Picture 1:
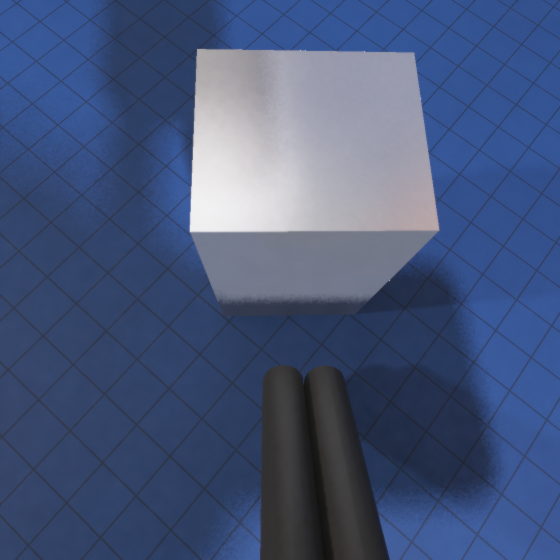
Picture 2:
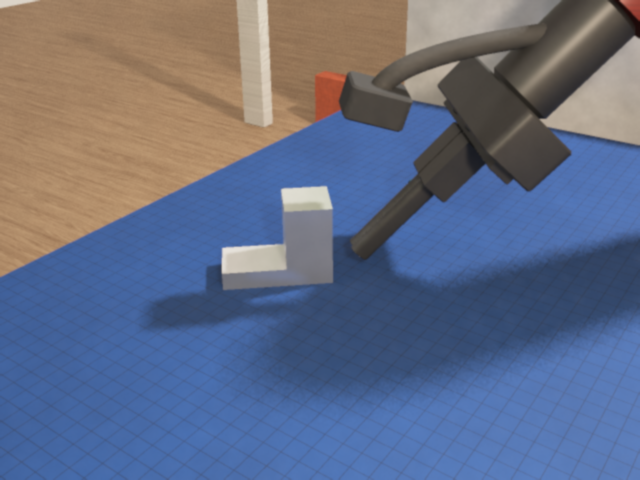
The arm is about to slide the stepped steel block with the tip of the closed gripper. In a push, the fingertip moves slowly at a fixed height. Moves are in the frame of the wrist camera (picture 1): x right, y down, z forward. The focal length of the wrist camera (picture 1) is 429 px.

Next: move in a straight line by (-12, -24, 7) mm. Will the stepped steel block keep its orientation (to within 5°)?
No

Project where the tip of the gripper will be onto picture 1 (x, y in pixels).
(253, 287)

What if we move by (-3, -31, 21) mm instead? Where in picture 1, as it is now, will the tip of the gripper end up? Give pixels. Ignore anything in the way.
(289, 262)

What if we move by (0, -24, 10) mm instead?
(300, 288)

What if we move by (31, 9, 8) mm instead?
(422, 419)
